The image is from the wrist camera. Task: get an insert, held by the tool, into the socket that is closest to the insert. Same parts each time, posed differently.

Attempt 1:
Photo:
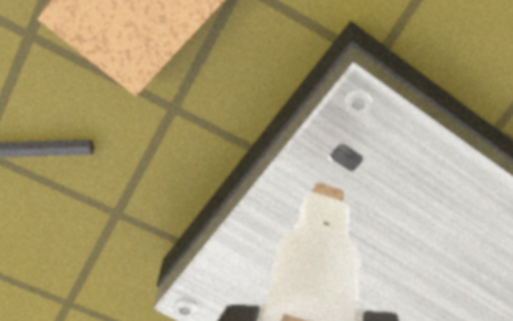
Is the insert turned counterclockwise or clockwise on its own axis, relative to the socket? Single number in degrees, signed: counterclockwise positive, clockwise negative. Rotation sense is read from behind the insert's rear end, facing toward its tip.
18

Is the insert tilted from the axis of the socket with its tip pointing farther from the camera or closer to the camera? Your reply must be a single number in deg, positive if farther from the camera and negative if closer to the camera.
3

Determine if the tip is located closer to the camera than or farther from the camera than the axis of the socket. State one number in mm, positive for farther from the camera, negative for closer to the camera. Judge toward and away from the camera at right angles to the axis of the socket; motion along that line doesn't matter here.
1.5

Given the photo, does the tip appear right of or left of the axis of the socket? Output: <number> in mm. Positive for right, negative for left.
-4.2
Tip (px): (327, 194)

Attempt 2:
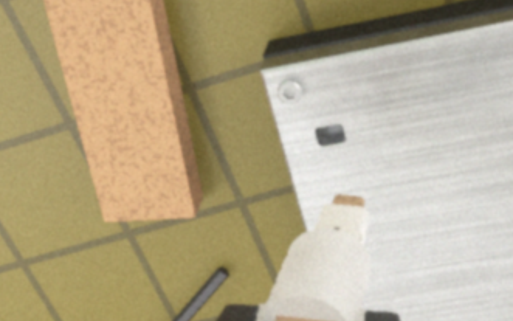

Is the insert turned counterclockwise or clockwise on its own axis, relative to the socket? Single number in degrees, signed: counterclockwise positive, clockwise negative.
-14

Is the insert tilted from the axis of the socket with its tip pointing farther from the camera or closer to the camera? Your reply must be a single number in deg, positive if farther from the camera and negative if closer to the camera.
1

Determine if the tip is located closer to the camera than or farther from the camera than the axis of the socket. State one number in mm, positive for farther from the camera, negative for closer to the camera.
1.9

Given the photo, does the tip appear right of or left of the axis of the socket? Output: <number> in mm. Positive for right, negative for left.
6.1
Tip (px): (349, 204)

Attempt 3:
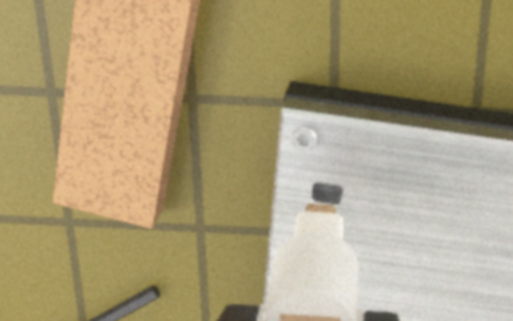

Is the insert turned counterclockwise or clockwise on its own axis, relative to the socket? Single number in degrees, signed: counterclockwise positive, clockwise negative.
3

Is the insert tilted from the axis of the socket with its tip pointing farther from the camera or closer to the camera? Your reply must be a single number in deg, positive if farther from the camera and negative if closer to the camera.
0

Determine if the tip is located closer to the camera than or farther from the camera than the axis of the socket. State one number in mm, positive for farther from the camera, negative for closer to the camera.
-1.5

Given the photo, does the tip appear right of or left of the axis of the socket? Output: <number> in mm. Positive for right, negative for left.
-0.5
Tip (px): (320, 213)

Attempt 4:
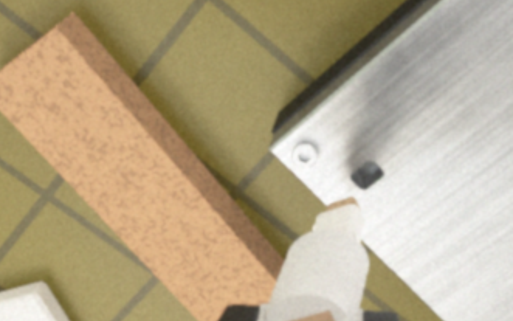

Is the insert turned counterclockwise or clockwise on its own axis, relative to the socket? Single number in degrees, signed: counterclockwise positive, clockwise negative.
-20

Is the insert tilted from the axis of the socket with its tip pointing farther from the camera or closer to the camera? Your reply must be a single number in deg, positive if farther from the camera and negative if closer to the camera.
3

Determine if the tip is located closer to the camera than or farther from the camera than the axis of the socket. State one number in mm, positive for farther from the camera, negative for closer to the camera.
3.9

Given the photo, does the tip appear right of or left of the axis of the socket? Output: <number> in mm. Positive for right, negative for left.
-3.6
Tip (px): (344, 208)

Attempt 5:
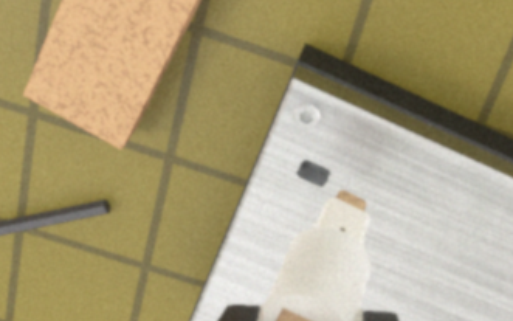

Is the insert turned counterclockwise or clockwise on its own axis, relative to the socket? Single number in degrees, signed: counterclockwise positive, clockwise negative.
-1

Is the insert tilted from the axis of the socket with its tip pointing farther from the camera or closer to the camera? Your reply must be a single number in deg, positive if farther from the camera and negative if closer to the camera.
1

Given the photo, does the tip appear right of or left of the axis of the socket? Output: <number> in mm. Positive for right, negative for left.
8.8
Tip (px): (350, 202)
